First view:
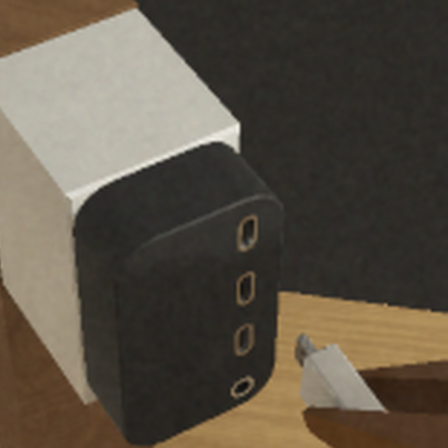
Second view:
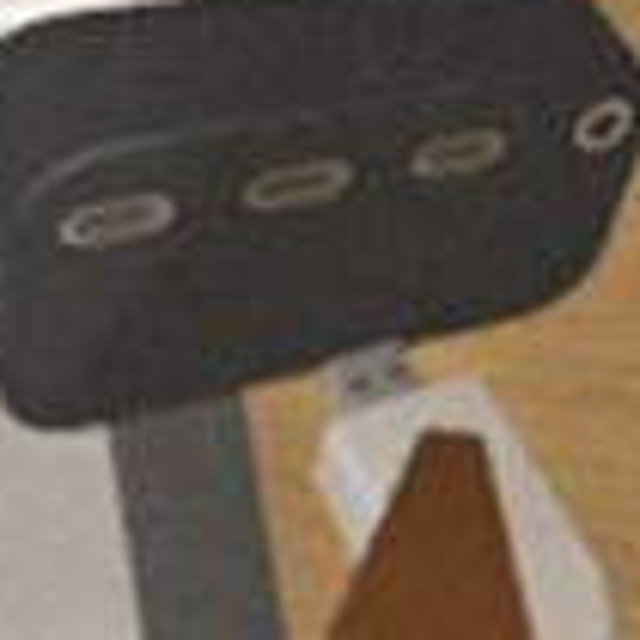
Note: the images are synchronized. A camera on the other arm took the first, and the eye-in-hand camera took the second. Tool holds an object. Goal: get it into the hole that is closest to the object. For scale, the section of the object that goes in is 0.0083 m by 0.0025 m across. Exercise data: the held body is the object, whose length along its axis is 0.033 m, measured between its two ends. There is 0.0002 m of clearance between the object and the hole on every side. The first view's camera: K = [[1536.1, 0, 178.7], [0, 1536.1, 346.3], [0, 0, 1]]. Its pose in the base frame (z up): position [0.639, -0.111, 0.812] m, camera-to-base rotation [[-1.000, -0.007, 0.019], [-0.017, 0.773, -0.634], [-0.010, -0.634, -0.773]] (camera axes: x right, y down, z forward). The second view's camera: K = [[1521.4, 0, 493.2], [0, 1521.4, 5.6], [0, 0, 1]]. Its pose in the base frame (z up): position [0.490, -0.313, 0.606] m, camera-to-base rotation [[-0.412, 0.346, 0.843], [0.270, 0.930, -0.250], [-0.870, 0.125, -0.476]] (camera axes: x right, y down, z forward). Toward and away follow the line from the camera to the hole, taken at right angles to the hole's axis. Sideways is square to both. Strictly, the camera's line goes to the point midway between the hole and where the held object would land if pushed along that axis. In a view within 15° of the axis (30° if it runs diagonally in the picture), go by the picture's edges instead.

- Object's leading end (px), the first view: [299, 345]
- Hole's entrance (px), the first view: [245, 288]
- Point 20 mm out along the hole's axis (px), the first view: [294, 348]
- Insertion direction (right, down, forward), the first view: [-0.50, -0.67, 0.55]
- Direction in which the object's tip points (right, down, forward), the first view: [-0.48, -0.72, 0.51]
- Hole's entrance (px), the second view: [298, 185]
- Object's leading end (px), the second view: [358, 358]
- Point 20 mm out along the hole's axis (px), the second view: [378, 339]
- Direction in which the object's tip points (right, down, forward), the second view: [-0.50, -0.63, 0.60]
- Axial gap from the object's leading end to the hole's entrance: 22 mm
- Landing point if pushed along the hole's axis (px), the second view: [273, 188]
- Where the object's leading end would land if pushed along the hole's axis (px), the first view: [246, 280]
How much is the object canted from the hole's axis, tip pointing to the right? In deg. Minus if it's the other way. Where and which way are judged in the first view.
3
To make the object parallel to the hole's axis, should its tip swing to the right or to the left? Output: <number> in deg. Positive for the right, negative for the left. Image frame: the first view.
-3
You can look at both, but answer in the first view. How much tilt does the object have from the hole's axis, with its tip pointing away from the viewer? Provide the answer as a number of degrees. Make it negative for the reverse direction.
-3
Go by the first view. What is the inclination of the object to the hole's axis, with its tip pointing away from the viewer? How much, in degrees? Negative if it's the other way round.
-3
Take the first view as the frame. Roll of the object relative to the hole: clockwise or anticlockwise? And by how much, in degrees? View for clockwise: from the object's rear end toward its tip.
0 degrees
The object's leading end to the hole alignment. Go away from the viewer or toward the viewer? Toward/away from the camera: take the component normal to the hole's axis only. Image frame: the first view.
Away
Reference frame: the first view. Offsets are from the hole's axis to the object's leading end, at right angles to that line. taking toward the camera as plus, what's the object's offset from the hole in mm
+2 mm
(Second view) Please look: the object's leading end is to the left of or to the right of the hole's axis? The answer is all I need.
Left
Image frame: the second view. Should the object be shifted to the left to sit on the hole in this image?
No
